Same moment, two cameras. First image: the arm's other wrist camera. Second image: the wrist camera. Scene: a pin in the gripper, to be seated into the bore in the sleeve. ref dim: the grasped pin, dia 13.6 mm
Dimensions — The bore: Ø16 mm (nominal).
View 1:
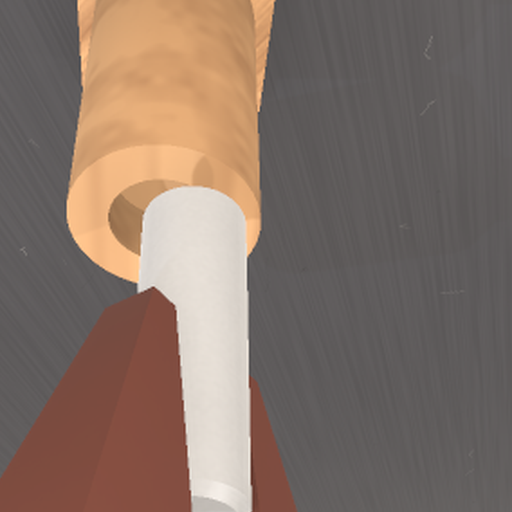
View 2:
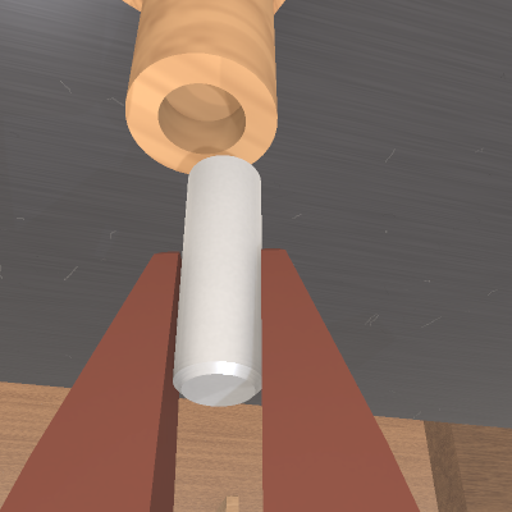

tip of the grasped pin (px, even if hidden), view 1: (194, 218)
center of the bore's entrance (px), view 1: (164, 222)
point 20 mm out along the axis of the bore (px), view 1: (158, 331)
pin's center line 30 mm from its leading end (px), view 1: (189, 406)
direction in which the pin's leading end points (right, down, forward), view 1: [-0.03, -0.84, 0.55]
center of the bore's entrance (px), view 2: (202, 120)
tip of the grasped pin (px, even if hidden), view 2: (224, 177)
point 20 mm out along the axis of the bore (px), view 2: (197, 201)
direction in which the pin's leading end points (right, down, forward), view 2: [-0.03, -0.84, 0.55]
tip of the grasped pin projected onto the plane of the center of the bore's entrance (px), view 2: (225, 153)
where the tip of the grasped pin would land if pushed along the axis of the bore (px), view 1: (195, 183)
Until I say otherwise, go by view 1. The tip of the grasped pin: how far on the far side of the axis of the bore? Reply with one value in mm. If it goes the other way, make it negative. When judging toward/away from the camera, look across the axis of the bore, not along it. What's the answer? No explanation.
-8
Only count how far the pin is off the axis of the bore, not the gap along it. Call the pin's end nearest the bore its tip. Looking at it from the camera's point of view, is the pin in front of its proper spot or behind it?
front
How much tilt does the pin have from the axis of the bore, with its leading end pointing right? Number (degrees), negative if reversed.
0
